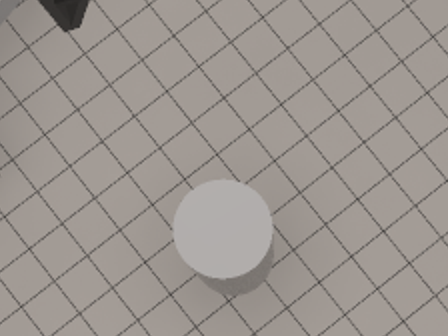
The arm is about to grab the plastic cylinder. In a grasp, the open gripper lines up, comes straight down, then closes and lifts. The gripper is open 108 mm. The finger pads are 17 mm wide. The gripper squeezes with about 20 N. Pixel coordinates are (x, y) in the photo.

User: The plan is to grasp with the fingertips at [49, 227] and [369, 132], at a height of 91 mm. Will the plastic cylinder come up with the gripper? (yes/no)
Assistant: no
